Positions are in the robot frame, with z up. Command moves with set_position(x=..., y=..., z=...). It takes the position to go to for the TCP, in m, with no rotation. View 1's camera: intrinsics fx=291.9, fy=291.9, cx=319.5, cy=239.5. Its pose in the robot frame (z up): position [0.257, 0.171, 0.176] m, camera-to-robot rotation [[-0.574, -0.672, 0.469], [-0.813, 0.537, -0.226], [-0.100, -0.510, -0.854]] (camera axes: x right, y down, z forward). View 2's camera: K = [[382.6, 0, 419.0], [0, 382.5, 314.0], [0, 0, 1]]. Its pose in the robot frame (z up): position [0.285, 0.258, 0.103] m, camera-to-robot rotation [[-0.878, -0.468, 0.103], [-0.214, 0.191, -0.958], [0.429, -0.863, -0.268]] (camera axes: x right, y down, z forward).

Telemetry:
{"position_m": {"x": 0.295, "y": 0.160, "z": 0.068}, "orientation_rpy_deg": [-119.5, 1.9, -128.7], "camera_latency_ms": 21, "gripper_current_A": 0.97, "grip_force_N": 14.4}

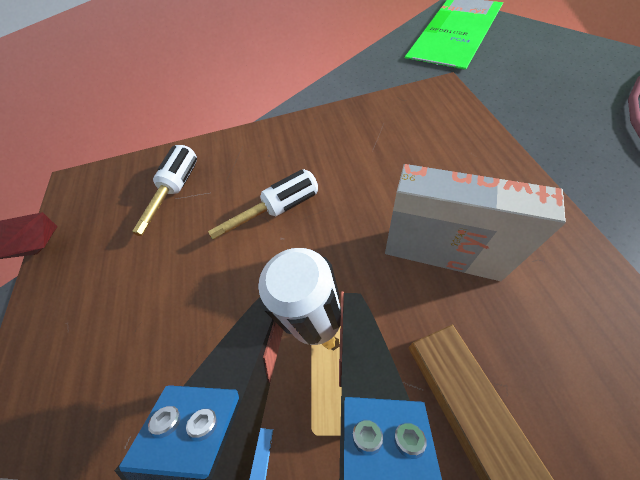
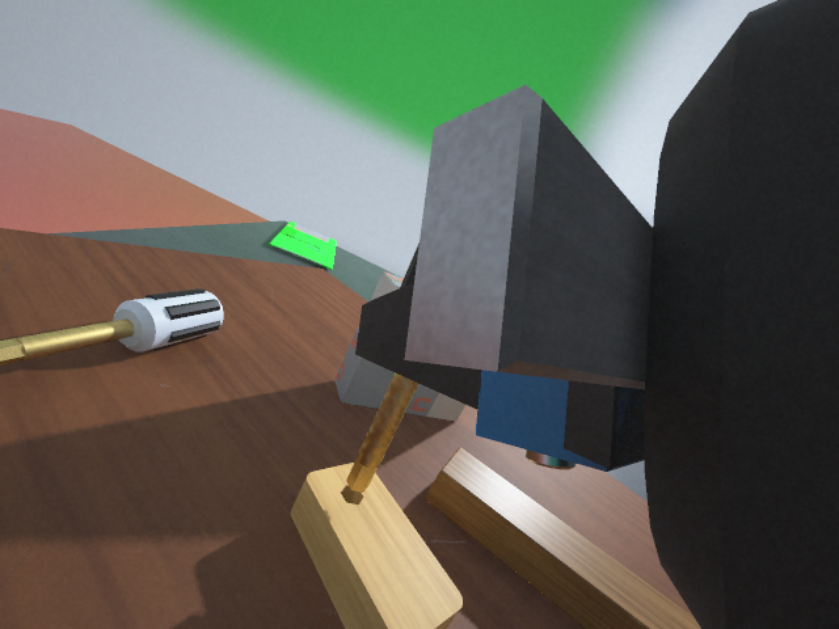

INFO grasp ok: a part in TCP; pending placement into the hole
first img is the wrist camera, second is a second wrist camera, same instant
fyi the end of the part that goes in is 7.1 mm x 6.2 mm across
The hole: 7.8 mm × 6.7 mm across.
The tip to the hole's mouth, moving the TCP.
set_position(x=0.295, y=0.158, z=0.062)
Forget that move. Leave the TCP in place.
set_position(x=0.295, y=0.160, z=0.068)
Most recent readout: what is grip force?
14.4 N
